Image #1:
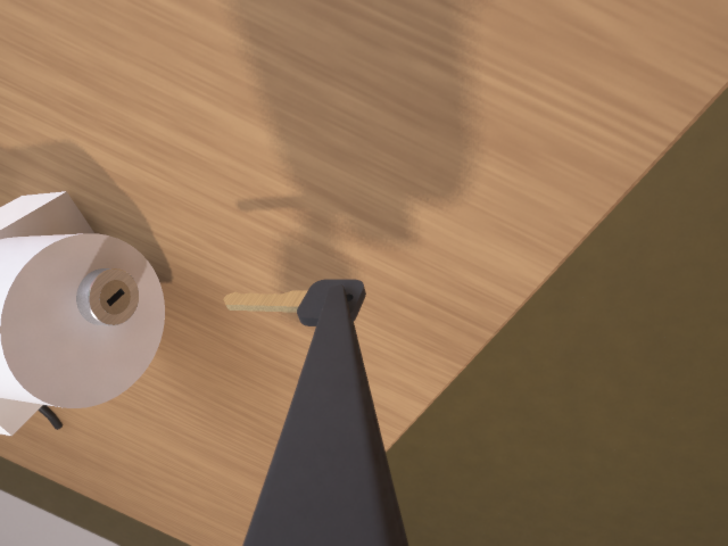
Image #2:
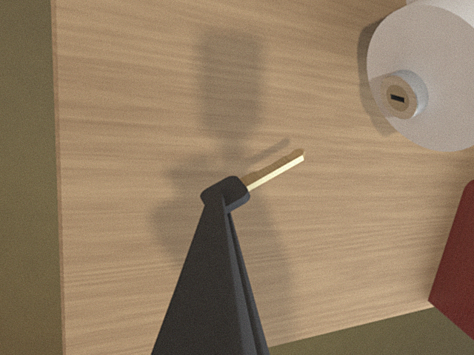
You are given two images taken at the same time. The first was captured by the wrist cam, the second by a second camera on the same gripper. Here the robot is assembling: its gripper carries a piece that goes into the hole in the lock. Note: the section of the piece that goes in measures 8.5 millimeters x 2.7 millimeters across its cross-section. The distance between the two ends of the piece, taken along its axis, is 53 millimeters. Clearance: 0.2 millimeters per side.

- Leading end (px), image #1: (226, 299)
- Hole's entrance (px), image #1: (115, 297)
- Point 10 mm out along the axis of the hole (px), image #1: (133, 297)
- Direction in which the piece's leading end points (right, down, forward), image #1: [-0.94, 0.00, 0.35]
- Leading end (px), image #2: (303, 151)
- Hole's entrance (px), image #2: (397, 98)
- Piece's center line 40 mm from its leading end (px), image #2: (230, 192)
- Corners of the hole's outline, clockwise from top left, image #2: (390, 93), (404, 97), (404, 103), (390, 99)
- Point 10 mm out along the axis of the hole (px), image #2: (381, 107)
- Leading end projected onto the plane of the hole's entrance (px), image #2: (397, 98)
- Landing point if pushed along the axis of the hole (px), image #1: (115, 296)
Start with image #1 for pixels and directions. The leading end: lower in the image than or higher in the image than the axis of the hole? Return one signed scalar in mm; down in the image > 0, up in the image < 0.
-0.1
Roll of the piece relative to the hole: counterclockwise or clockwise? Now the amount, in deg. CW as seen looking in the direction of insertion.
0°
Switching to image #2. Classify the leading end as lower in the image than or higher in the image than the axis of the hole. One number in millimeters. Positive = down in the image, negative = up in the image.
0.1
